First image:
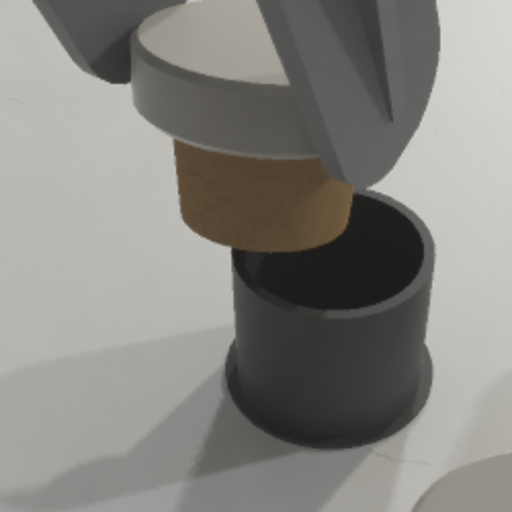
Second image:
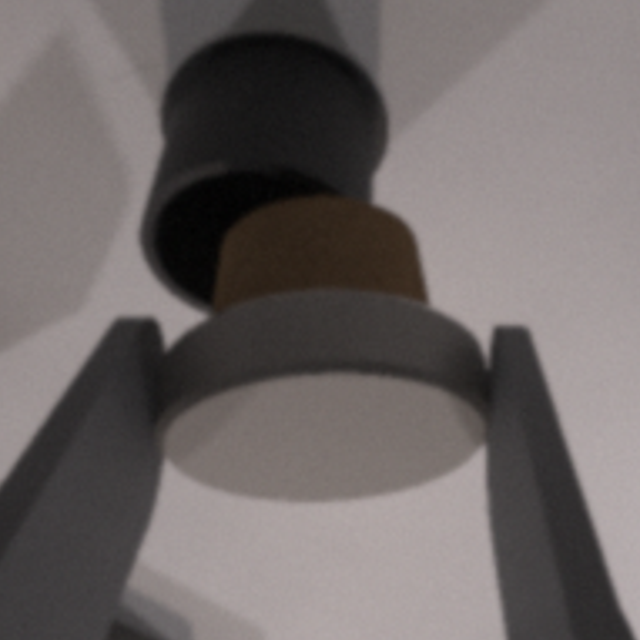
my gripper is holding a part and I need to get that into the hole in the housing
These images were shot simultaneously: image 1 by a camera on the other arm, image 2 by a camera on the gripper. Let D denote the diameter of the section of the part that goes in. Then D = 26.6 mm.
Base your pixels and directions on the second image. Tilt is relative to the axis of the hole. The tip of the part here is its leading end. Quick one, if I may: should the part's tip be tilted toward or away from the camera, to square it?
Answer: Away

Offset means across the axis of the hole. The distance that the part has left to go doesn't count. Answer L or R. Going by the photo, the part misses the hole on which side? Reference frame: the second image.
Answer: R

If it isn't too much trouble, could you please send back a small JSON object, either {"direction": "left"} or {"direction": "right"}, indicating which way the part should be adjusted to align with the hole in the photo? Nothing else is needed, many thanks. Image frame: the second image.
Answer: {"direction": "left"}

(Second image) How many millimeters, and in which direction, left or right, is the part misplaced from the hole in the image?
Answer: 8.4 mm, right

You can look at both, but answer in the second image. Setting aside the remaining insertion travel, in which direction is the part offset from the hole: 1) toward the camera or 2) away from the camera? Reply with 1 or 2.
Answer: 1

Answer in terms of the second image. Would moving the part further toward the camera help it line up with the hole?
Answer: No

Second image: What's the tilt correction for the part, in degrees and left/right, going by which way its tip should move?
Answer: 6° right

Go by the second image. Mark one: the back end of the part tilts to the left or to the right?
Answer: right

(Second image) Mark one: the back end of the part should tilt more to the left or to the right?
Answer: left
